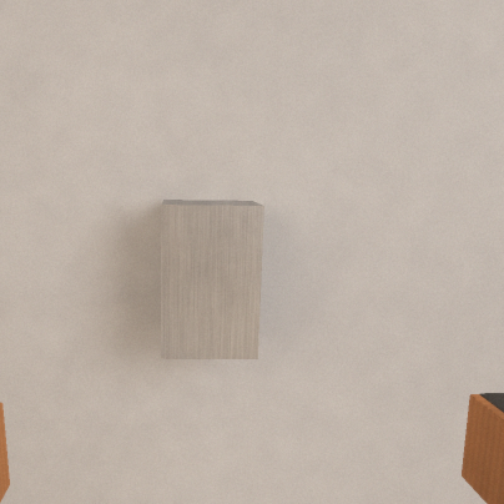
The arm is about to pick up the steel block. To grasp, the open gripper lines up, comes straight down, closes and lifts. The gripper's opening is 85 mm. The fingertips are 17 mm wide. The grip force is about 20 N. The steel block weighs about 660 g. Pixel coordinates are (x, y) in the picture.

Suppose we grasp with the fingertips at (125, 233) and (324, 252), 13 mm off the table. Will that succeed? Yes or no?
Yes
